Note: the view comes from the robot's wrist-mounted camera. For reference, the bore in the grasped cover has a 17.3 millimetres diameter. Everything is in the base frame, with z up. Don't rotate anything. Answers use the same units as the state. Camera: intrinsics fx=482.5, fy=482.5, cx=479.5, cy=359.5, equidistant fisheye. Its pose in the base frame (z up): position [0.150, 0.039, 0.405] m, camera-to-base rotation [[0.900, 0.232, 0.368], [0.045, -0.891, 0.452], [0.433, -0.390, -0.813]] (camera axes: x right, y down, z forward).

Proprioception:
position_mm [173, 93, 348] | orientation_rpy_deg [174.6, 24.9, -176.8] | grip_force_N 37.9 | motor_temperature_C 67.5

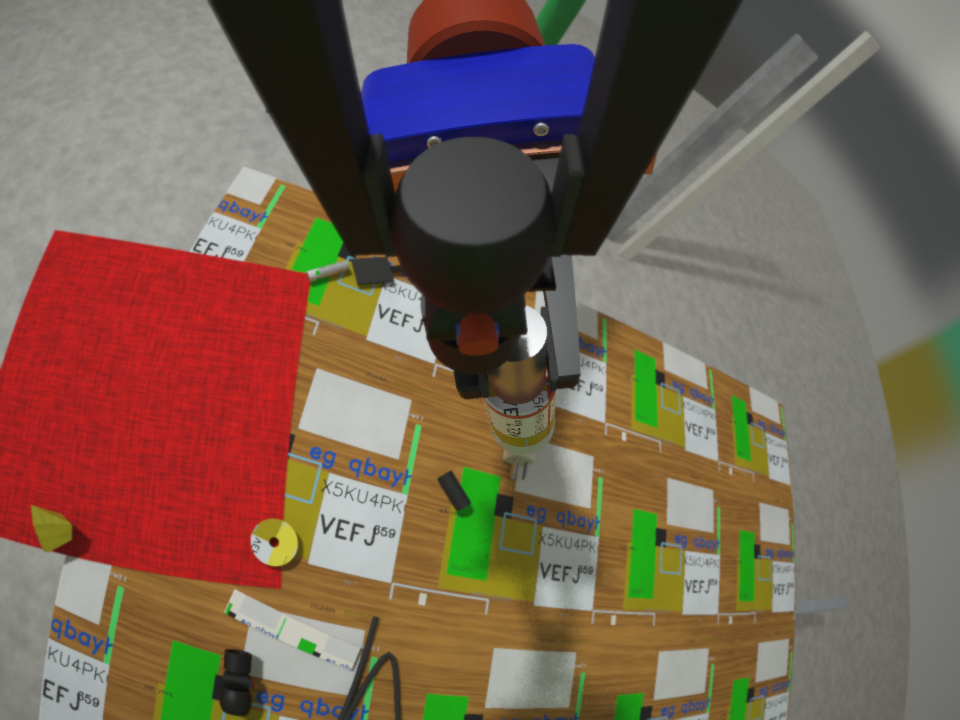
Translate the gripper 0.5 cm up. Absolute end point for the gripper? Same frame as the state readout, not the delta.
[173, 93, 353]
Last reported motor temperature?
67.5 C
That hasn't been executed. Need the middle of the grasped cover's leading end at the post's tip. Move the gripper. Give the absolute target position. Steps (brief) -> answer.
Now at [173, 93, 348]
Move by [10, 2, 1]
x: 173 + 10 = 183
y: 93 + 2 = 95
z: 348 + 1 = 349
Final answer: [183, 95, 349]
